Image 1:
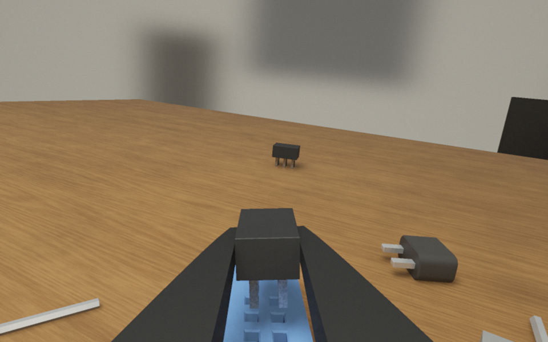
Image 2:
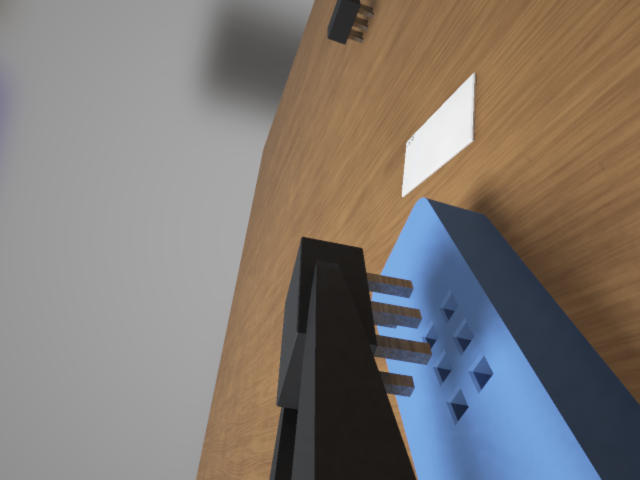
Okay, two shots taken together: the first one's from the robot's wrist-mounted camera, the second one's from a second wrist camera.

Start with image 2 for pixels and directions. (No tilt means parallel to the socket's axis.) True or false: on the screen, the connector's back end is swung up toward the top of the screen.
False
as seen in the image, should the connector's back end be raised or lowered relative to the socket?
it should be raised.
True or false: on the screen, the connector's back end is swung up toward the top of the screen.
False
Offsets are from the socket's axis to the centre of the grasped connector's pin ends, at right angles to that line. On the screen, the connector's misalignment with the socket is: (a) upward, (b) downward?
(a) upward
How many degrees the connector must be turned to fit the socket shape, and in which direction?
2.6° counterclockwise
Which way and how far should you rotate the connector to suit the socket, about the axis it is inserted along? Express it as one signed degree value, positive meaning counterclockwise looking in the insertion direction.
+2.6°
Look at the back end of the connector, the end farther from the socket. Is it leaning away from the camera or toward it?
Away
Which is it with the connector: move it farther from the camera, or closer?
Move it closer to the camera, 1.9 mm.
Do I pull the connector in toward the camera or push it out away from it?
Pull it in toward the camera, 1.9 mm.
